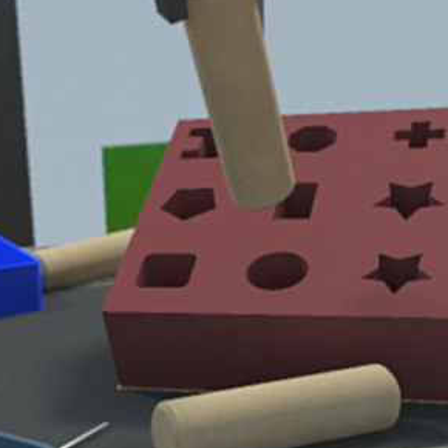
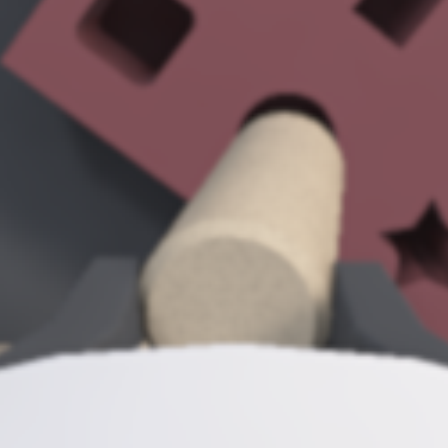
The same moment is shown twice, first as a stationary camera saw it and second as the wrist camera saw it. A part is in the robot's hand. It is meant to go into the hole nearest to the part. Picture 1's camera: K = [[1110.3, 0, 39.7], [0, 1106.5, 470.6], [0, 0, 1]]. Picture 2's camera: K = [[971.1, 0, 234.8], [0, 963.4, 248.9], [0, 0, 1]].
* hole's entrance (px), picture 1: (277, 270)
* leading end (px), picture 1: (263, 192)
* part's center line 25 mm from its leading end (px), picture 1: (251, 143)
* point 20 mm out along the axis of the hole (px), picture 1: (273, 234)
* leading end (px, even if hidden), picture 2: (284, 170)
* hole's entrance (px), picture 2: (286, 141)
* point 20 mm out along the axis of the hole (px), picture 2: (290, 155)
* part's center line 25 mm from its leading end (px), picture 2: (275, 194)
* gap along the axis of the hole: 42.5 mm
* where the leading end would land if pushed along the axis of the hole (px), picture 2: (277, 138)
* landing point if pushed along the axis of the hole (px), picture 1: (271, 271)
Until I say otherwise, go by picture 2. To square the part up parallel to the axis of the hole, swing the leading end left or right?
left
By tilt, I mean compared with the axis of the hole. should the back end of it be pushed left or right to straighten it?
right
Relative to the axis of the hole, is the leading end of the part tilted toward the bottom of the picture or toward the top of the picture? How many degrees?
0°
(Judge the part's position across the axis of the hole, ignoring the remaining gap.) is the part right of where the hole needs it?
no
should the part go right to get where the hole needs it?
yes
